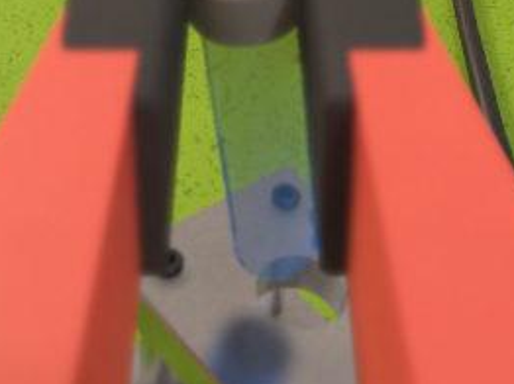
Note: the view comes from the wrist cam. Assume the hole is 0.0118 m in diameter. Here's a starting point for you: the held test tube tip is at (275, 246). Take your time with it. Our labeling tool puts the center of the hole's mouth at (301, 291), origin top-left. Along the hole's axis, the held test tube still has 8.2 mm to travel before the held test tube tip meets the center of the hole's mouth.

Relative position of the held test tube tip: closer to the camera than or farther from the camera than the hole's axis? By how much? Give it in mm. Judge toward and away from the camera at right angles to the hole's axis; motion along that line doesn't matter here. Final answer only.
1.8 mm closer
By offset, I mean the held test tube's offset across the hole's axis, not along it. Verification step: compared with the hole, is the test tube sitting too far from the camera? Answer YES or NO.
NO
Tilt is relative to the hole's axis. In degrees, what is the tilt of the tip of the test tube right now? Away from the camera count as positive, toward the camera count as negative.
+11°
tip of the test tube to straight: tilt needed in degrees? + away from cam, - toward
-11°
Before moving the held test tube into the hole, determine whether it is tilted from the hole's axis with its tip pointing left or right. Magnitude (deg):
10° right
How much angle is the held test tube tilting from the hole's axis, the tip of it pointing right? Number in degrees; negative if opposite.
10
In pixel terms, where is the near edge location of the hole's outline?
(295, 328)
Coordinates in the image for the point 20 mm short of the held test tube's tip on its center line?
(263, 137)
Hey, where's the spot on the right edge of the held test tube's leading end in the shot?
(313, 251)
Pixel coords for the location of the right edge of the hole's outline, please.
(346, 301)
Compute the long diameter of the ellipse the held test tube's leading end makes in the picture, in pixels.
75
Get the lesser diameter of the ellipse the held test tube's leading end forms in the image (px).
65
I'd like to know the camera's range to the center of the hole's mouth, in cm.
14.2 cm
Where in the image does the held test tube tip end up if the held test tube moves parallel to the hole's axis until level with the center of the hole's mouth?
(267, 294)
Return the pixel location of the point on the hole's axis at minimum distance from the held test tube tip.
(310, 243)
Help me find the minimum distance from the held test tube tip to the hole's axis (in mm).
4.5
